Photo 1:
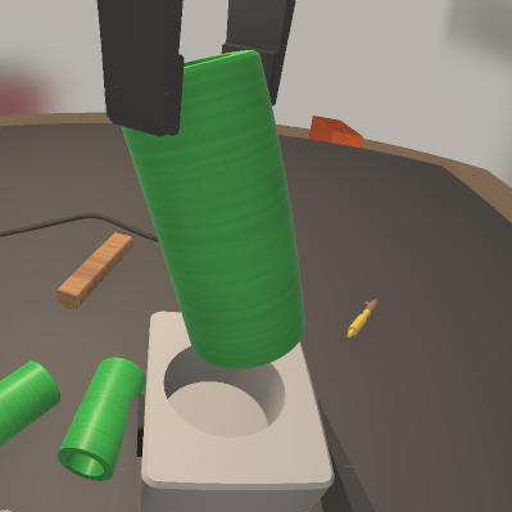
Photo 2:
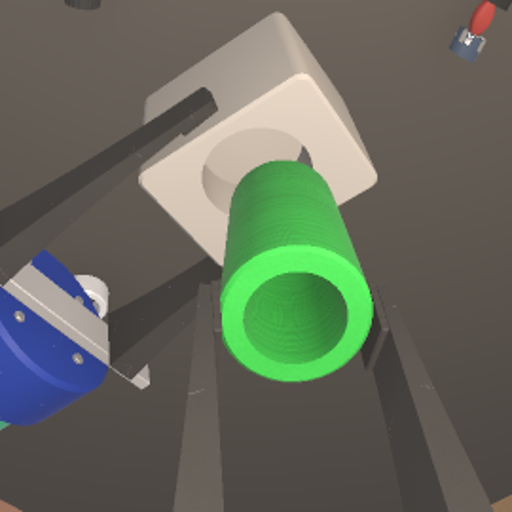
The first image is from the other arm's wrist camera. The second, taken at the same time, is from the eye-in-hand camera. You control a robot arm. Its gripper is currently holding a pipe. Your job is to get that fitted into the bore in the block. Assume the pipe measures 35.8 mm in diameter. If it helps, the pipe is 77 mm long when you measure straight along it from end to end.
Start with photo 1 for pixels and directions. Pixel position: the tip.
(247, 327)
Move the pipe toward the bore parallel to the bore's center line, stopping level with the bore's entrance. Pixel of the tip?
(234, 373)
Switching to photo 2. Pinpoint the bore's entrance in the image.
(257, 176)
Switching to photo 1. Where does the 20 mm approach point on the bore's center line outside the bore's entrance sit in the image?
(237, 342)
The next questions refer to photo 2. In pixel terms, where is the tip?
(282, 211)
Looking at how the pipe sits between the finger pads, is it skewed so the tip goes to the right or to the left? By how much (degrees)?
Right, 7°
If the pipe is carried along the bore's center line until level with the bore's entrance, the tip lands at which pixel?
(274, 175)
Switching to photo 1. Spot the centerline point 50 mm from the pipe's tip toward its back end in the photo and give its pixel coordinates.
(211, 170)
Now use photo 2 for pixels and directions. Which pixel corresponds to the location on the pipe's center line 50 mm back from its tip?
(290, 271)
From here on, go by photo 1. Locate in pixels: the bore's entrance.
(225, 385)
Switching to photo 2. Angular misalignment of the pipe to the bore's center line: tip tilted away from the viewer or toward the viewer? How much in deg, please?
Away, 20°
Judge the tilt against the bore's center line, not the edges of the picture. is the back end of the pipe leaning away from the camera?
no
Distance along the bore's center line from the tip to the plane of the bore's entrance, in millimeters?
21.2 mm
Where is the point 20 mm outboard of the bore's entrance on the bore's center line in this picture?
(263, 209)
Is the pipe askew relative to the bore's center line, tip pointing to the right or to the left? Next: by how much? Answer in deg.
Right, 2°
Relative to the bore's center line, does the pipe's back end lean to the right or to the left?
Left
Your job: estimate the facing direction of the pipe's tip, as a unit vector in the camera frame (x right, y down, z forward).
[0.13, -0.26, 0.96]
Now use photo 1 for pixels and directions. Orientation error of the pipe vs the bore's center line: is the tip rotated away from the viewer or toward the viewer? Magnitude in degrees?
0°
